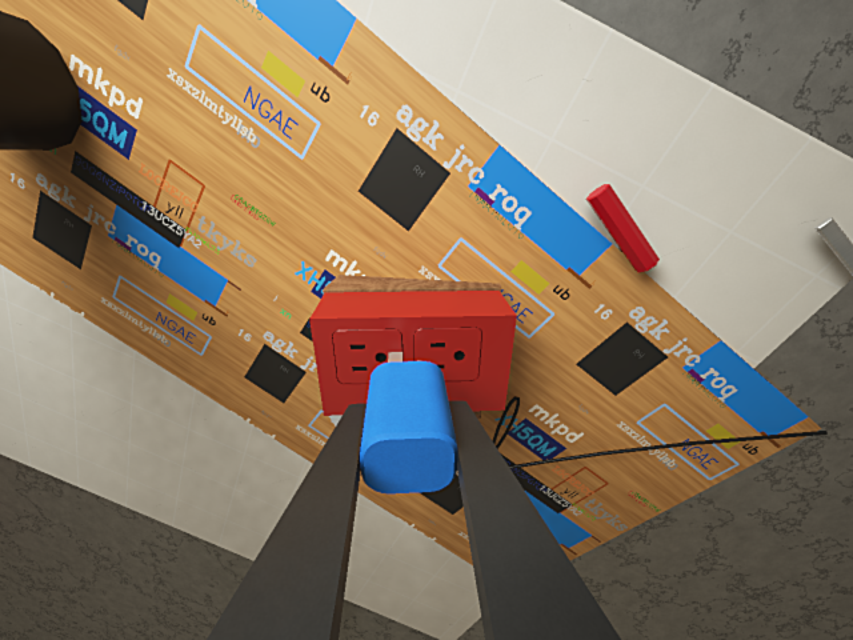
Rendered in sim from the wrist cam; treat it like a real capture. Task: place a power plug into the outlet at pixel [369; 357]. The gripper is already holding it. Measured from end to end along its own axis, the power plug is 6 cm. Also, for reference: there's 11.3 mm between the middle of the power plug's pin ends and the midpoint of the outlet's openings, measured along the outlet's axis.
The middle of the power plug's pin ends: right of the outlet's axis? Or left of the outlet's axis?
right
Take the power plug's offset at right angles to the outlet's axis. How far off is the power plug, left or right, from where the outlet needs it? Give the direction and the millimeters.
18 mm right
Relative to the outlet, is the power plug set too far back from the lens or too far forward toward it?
Too far forward toward the lens, 5 mm.
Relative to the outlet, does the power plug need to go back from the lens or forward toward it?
Back from the lens, 5 mm.
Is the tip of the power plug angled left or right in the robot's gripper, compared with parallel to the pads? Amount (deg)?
left, 0.4 deg
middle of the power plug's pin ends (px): [406, 364]
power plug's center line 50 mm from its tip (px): [408, 442]
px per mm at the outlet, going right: 2.0
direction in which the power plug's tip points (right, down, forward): [-0.07, -0.42, 0.91]
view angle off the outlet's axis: 31.4 deg
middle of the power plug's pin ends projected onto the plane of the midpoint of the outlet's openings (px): [406, 352]
